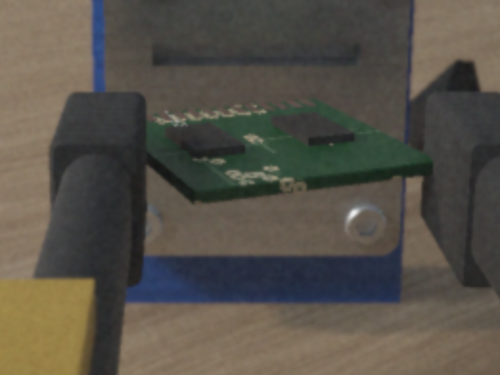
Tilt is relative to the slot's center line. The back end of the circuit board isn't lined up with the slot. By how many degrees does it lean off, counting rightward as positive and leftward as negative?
+20.6°
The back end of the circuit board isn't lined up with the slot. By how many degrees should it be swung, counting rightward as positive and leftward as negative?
-20.6°
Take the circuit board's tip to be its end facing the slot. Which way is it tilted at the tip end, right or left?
left
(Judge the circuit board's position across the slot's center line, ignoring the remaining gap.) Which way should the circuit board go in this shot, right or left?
It should go right.
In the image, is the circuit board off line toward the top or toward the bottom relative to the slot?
Toward the bottom
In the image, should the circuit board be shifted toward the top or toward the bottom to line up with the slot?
Toward the top
